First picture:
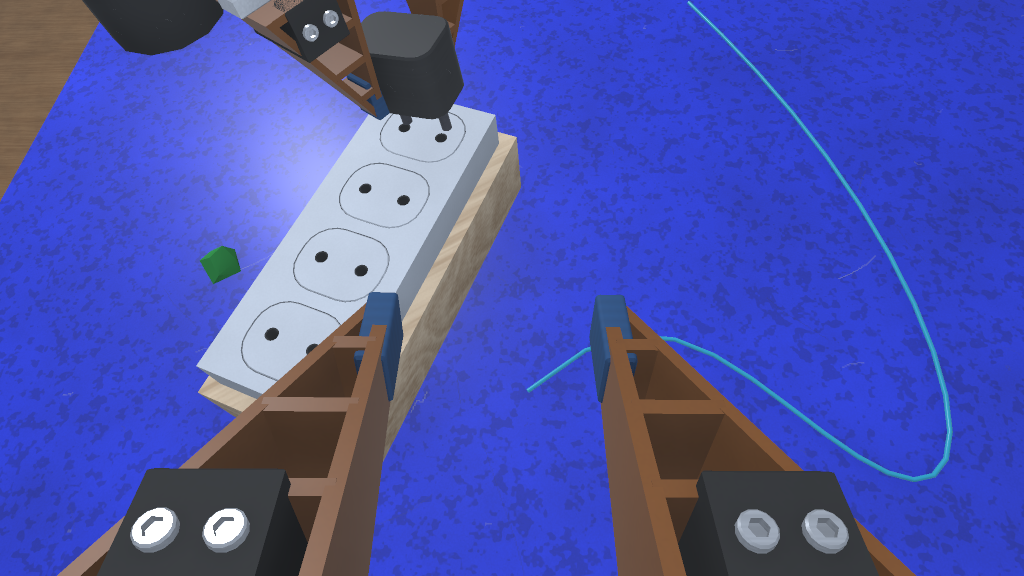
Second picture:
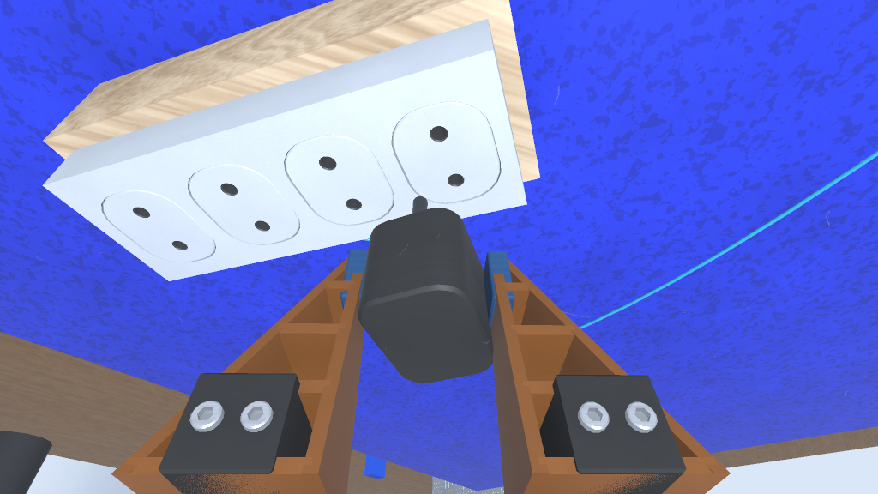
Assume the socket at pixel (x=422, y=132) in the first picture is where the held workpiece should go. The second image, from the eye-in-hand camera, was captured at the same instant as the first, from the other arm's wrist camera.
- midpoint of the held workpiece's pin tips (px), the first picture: (427, 125)
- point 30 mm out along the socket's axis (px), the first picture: (408, 82)
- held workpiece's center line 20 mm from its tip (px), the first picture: (414, 87)
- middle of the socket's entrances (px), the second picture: (447, 158)
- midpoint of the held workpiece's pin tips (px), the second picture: (431, 224)
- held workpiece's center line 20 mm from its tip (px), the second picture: (431, 269)
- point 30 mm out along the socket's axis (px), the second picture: (449, 227)
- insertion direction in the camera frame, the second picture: [0.00, -0.76, 0.65]
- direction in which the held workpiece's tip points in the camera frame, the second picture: [-0.01, -0.68, 0.74]
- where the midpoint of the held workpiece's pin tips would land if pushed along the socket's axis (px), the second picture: (432, 188)
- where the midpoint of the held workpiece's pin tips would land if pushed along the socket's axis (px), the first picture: (434, 152)
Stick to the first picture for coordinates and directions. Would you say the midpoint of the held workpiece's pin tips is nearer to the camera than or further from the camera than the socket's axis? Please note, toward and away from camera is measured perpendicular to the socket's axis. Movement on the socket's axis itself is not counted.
nearer
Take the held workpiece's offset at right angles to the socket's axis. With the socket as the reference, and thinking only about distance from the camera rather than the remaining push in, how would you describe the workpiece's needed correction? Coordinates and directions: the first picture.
Further from the camera
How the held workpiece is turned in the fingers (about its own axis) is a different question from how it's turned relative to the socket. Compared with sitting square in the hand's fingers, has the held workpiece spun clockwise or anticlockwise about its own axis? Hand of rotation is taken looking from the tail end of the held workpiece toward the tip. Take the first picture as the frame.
anticlockwise
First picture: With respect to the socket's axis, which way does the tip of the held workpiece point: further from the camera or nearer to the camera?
nearer
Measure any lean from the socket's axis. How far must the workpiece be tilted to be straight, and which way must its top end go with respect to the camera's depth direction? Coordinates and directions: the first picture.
6 degrees, top end toward the camera
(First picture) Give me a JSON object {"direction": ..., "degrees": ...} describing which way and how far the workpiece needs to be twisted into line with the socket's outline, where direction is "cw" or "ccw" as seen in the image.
{"direction": "cw", "degrees": 2}
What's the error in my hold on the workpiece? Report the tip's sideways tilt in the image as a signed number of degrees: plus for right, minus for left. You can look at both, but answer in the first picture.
3°
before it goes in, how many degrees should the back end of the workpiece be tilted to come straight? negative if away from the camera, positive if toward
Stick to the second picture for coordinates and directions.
-7°
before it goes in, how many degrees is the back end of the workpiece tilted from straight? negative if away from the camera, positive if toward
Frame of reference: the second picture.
+7°
